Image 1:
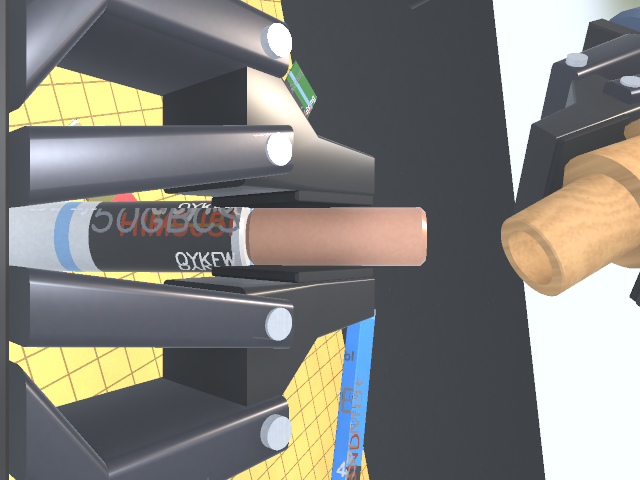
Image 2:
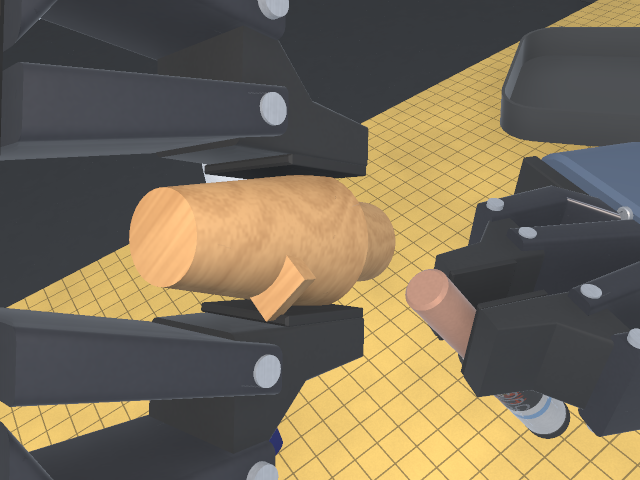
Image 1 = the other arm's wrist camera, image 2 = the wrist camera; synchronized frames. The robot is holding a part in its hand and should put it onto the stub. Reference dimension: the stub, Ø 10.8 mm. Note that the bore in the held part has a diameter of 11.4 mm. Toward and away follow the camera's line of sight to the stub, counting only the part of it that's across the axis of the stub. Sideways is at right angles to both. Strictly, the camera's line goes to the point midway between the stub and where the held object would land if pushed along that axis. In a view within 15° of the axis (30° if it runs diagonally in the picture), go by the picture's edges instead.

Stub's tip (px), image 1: (424, 236)
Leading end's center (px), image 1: (529, 257)
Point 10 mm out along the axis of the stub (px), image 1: (480, 236)
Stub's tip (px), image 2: (424, 287)
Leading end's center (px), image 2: (360, 241)
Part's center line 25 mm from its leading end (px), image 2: (288, 240)
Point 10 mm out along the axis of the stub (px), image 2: (403, 264)
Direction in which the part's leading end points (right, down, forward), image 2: [0.56, 0.02, 0.83]
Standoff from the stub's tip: 19 mm
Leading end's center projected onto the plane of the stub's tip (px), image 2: (404, 286)
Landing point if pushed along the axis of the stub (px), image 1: (423, 257)

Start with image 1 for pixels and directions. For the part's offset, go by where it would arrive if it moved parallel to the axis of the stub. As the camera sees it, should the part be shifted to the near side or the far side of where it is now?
the near side

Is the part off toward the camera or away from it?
away

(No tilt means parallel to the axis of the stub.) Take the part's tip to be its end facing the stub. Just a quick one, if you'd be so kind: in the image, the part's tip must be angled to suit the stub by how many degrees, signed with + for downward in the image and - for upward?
-27°

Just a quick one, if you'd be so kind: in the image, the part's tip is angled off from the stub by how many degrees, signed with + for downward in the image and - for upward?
+27°

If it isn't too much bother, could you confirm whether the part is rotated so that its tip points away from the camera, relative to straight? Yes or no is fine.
No

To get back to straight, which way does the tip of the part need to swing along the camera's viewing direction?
Away from the camera

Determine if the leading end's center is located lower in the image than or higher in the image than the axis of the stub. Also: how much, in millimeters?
4 mm lower
